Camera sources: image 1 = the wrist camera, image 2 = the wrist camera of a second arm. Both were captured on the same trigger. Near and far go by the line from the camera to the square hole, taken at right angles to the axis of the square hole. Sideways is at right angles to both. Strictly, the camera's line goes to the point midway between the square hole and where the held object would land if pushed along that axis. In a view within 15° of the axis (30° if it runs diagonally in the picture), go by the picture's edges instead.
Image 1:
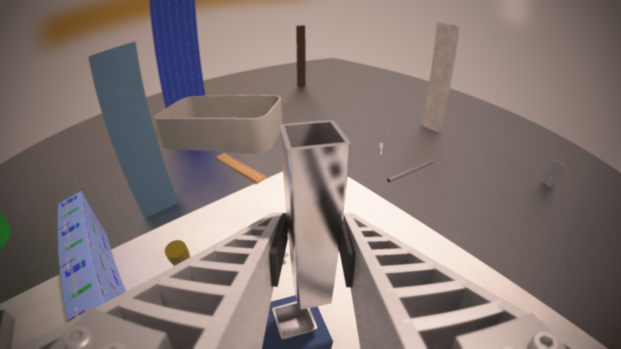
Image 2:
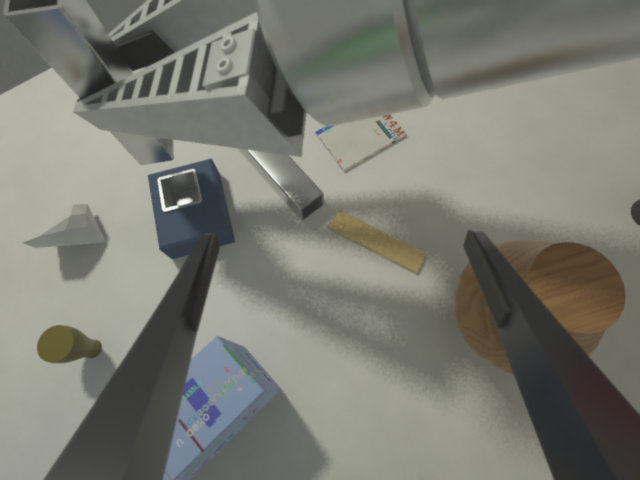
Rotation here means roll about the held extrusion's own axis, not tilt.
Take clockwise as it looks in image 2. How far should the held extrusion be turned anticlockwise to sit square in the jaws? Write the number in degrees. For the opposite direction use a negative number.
-13
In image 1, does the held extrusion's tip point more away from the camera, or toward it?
Away
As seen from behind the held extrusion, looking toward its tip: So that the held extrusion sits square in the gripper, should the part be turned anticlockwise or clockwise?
Clockwise
